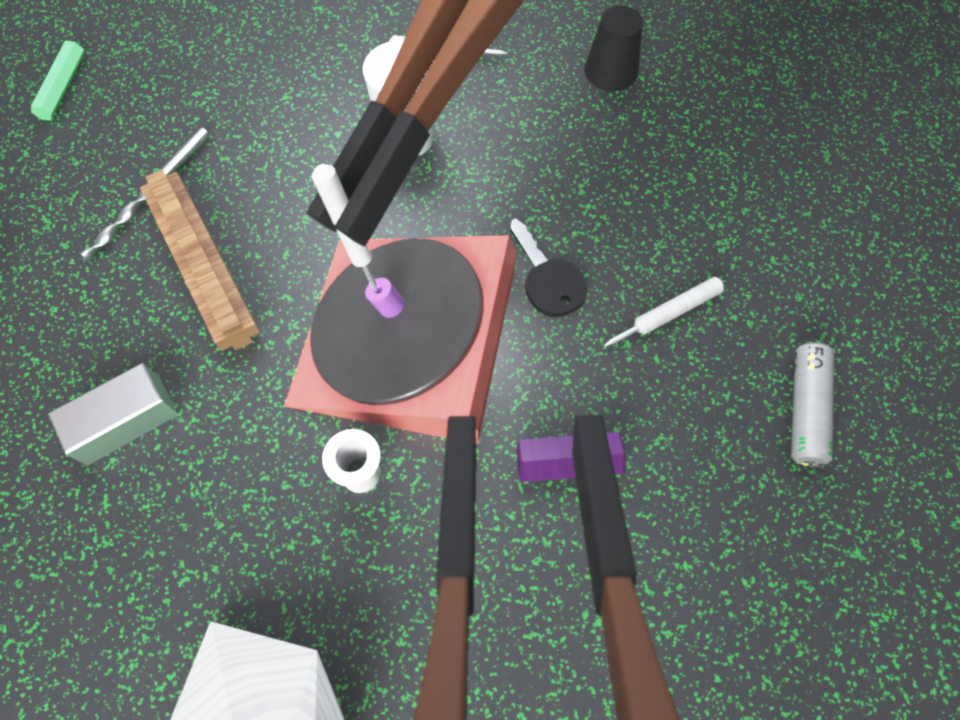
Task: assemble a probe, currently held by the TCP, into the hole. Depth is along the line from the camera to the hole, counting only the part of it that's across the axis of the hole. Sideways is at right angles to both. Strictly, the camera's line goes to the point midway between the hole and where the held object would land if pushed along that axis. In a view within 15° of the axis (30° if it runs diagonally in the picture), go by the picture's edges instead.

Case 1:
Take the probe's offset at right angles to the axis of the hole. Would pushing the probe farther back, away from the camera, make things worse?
No

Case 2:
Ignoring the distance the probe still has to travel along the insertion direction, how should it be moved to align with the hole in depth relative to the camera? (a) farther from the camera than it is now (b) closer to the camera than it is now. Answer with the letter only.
a

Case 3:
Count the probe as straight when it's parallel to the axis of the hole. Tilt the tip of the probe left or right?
Right

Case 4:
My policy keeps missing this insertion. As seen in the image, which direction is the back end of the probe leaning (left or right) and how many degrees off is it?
Right, 11 degrees

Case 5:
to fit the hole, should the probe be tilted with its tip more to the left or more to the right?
right
